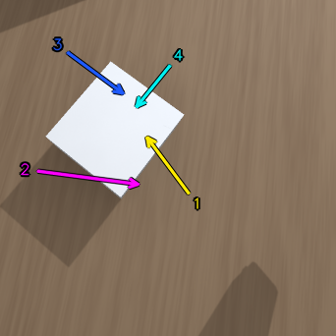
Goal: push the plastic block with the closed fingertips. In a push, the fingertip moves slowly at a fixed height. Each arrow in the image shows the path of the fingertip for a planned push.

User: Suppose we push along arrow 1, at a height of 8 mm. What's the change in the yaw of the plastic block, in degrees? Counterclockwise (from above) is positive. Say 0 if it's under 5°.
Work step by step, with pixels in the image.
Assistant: The push goes from (188, 193) to (147, 137).
In the image, it goes mostly up.
The center of mass is at (116, 132).
The push's line passes right of the center of mass.
Pushing up, right of the center of mass, turns it counterclockwise.
Answer: 6
